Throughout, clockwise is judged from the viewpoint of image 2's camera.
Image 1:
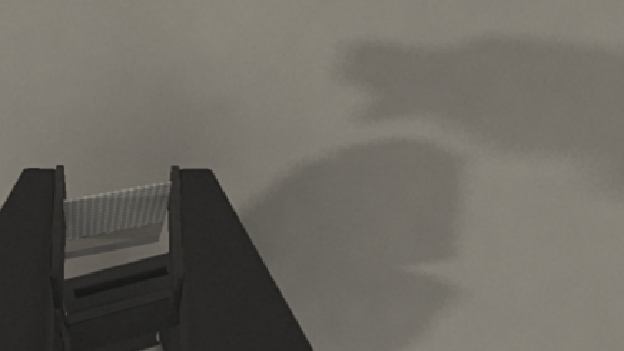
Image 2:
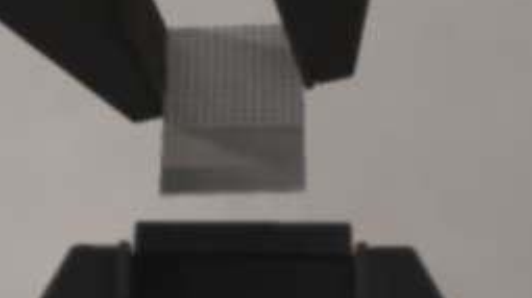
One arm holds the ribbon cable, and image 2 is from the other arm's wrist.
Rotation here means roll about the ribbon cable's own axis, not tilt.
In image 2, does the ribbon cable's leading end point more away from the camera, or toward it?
Toward
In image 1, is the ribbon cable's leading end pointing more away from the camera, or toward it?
Away
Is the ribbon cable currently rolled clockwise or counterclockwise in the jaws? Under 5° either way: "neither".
Clockwise
